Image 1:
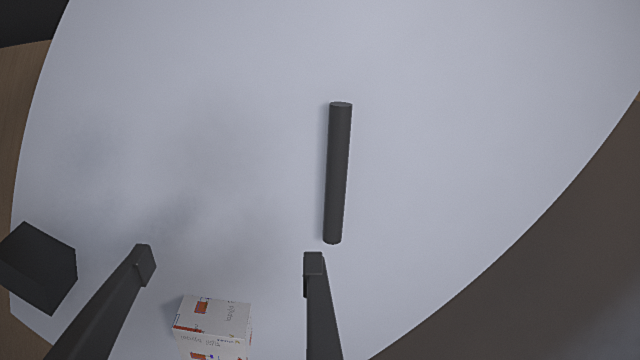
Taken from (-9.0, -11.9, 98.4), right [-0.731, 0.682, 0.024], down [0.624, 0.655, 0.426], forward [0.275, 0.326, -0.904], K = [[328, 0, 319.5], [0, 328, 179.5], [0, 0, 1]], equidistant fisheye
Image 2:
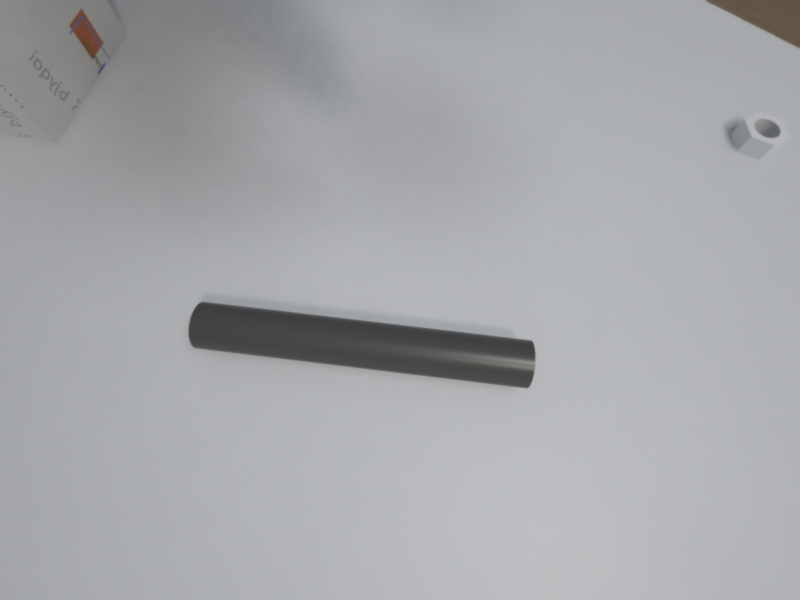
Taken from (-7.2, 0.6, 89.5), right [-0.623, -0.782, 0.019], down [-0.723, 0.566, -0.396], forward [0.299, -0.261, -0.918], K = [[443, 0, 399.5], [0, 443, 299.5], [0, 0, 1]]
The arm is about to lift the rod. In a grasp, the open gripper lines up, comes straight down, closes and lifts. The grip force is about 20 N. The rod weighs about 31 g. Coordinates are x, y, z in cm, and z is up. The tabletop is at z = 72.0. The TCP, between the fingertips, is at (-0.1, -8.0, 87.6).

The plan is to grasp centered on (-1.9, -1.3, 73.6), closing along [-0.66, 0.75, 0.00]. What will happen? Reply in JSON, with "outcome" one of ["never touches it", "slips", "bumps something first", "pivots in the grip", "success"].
{"outcome": "slips"}
